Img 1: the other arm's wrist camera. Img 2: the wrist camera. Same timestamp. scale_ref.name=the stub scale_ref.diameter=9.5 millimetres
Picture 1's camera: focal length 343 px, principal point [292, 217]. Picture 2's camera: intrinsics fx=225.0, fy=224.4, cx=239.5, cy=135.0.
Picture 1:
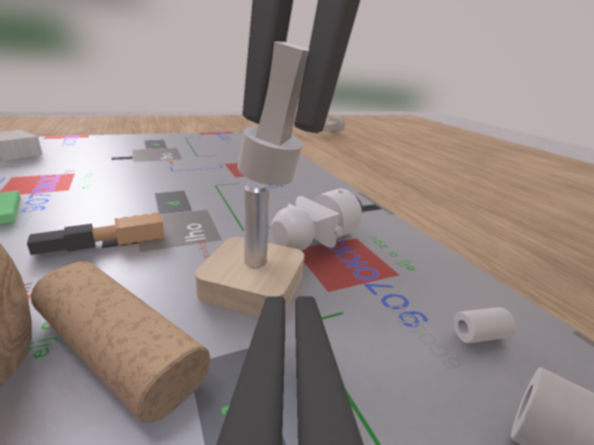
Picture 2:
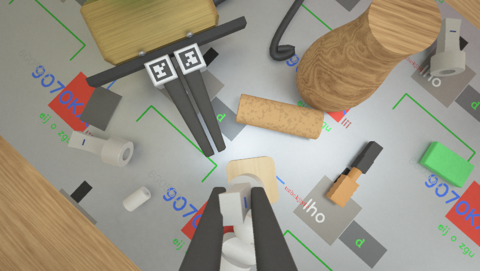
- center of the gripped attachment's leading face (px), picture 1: [265, 172]
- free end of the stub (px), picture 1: [257, 185]
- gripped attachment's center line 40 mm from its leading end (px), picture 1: [293, 54]
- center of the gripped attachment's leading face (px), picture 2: [247, 190]
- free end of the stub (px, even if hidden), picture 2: [253, 189]
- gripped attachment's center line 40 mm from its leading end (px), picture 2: [232, 207]
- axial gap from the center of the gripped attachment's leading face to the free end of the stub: 5.8 mm
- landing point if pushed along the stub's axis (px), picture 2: [247, 189]
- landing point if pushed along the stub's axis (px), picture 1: [265, 187]

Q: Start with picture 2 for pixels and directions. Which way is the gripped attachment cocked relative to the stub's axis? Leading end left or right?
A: right

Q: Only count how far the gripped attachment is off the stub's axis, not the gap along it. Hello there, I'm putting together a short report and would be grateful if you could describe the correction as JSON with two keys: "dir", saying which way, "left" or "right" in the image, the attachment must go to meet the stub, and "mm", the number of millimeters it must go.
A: {"dir": "right", "mm": 3.8}

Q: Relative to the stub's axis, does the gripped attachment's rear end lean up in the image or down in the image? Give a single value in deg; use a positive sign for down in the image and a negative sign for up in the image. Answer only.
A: 0
